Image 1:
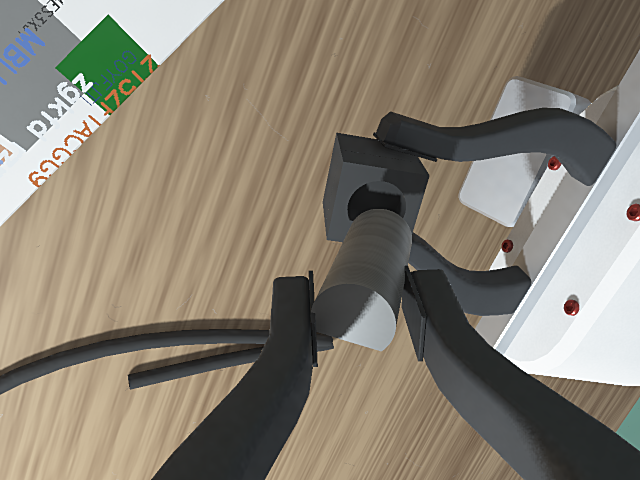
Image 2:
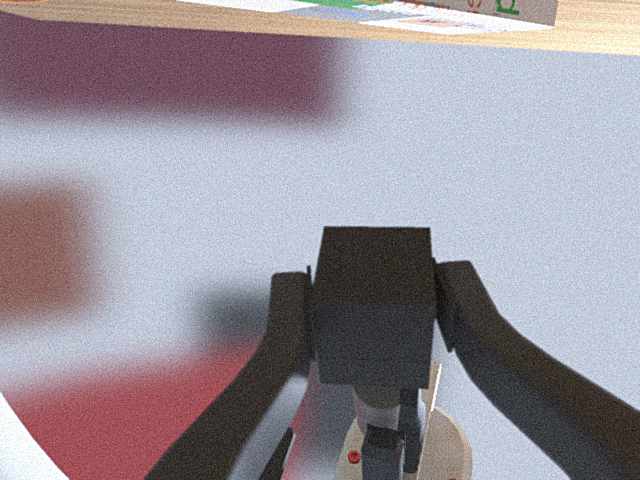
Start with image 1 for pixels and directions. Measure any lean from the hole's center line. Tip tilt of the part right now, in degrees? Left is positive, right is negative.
-14°
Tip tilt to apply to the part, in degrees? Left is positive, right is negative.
+14°
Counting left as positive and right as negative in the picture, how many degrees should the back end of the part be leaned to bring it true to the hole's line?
-14°
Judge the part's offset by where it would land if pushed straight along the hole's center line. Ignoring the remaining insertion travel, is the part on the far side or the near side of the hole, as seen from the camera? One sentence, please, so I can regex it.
It is on the far side.
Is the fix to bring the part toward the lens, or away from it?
Toward the lens, 0.8 mm.
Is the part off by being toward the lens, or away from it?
Away from the lens, 0.8 mm.
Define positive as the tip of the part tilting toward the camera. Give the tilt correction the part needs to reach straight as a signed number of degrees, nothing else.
9
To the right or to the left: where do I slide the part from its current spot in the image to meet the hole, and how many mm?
To the right, 1.4 mm
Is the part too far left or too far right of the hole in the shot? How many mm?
Left, 1.4 mm
